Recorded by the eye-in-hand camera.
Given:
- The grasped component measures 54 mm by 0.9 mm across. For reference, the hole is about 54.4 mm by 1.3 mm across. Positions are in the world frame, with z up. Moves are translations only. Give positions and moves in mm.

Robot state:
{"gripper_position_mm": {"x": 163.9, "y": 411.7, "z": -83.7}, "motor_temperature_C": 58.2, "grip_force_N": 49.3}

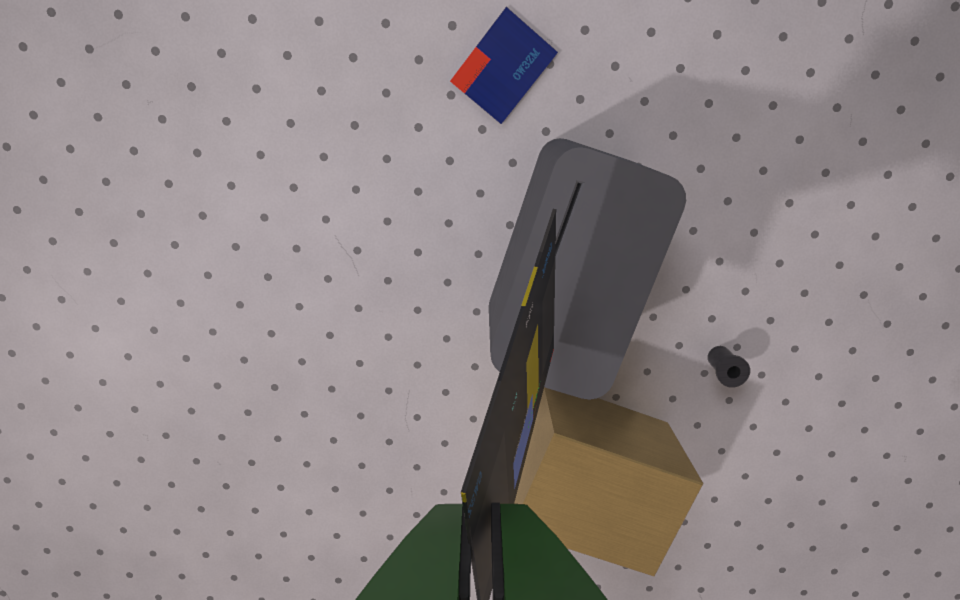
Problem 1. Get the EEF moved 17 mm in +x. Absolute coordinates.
{"x": 180.9, "y": 411.7, "z": -83.7}
